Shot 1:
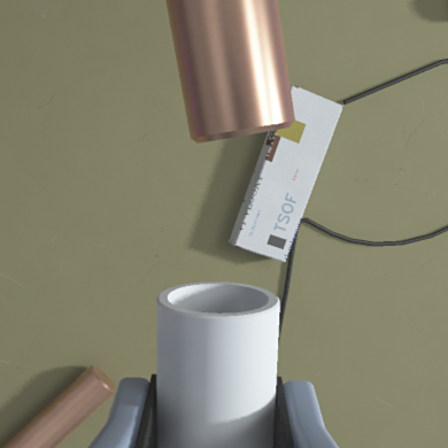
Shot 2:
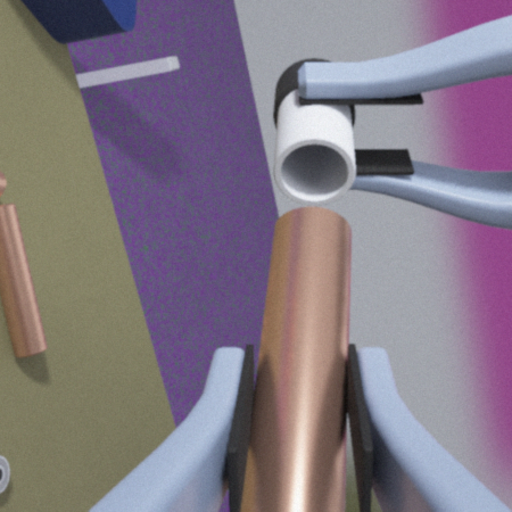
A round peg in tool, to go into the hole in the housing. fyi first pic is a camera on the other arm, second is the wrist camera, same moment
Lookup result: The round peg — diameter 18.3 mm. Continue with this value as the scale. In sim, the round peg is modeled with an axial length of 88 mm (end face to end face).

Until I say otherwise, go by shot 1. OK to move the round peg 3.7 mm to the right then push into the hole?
No. That move goes the wrong way. Tilt the round peg's rear end 11 deg to the right and 3 deg nearer to the camera, pivoting on its tip. Move the round peg 3.7 mm to the left. Then push it straight in.
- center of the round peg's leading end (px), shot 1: (243, 135)
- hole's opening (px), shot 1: (218, 297)
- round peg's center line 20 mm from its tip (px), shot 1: (223, 14)
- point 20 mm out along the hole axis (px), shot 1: (220, 188)
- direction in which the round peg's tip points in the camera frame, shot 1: [0.17, 0.96, 0.20]
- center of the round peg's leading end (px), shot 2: (313, 229)
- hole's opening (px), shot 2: (314, 173)
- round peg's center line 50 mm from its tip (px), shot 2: (298, 431)
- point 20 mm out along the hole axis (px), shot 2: (314, 218)
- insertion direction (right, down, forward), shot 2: [-0.01, -0.64, 0.77]
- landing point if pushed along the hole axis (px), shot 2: (313, 161)
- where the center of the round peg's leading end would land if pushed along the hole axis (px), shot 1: (238, 297)
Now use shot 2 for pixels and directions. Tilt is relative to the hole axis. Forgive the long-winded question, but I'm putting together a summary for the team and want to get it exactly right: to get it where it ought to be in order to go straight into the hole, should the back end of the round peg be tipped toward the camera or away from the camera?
Toward
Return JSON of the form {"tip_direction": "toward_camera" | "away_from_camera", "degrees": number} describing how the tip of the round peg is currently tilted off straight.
{"tip_direction": "toward_camera", "degrees": 11}
